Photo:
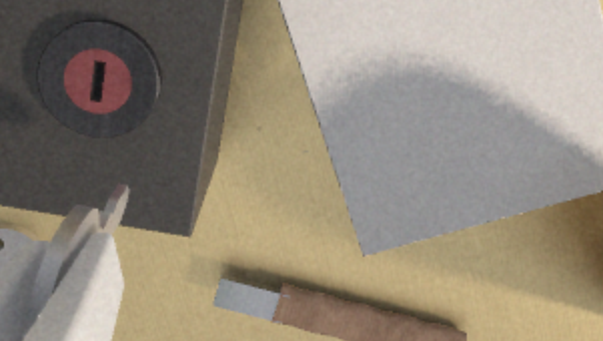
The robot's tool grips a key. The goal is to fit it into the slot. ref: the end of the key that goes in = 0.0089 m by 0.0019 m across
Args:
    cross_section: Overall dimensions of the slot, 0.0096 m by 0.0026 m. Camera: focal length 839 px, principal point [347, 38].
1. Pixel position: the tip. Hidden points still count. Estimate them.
[123, 195]

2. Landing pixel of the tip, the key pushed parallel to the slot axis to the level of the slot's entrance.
[137, 170]

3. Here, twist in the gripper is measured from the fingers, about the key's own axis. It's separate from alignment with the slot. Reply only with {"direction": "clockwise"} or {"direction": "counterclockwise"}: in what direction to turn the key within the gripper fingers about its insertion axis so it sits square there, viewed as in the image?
{"direction": "counterclockwise"}

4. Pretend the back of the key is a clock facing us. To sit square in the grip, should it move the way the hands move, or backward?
It should move backward, 21.1°.

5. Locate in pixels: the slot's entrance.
[97, 81]

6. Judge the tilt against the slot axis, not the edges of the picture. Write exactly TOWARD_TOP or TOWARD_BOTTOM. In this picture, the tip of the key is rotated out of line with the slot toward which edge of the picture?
TOWARD_BOTTOM

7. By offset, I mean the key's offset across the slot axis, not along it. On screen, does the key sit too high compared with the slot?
No

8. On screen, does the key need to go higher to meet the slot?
Yes

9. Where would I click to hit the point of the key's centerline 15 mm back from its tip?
[102, 226]

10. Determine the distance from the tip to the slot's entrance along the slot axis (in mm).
12 mm

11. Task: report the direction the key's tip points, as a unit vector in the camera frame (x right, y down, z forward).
[0.01, -0.23, 0.97]
